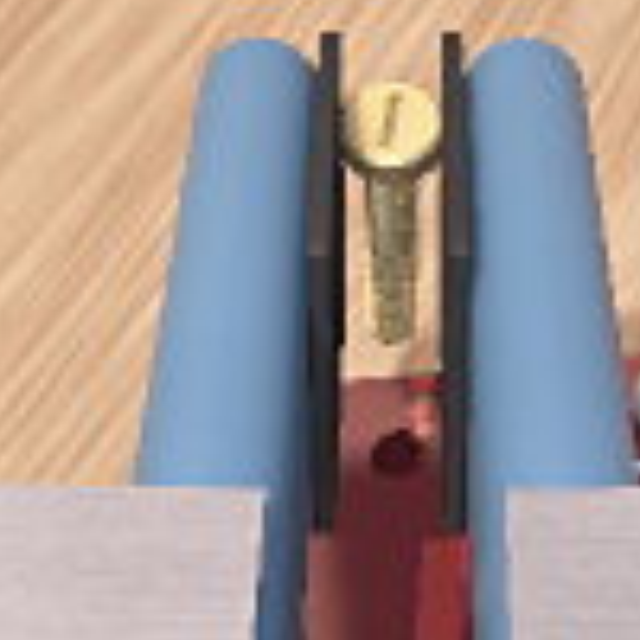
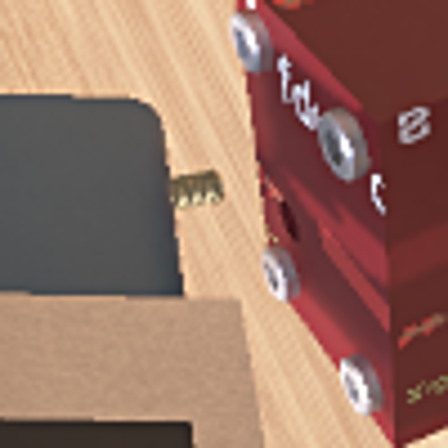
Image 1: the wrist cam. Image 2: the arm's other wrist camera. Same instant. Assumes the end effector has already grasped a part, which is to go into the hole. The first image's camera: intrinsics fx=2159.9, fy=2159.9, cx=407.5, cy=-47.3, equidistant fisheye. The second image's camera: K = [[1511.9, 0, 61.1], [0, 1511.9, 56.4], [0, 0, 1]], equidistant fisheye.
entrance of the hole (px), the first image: [397, 453]
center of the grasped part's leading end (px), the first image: [393, 326]
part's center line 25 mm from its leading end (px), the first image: [391, 142]
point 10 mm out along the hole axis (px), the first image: [366, 384]
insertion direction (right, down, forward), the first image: [0.24, 0.71, 0.67]
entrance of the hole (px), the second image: [289, 221]
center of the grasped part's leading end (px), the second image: [216, 185]
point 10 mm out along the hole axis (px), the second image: [204, 253]
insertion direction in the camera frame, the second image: [0.93, -0.32, 0.18]
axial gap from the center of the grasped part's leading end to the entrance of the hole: 4.3 mm
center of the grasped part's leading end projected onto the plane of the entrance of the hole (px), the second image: [251, 172]
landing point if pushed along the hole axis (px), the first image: [405, 355]

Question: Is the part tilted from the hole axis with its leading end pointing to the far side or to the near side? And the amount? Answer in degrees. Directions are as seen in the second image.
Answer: Hard to tell from this view: probably between 7.0° to the near side and 22.0° to the far side. I'd look again from closer, or from another side.

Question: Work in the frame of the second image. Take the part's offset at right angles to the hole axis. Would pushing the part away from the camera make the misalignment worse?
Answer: Yes

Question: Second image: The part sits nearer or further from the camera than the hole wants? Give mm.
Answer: Further, 7.3 mm.

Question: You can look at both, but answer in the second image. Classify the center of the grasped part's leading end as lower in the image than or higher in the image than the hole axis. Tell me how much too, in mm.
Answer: higher, 6.4 mm

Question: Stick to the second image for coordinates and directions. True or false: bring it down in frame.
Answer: True

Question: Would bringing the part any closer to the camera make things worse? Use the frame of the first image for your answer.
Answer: No
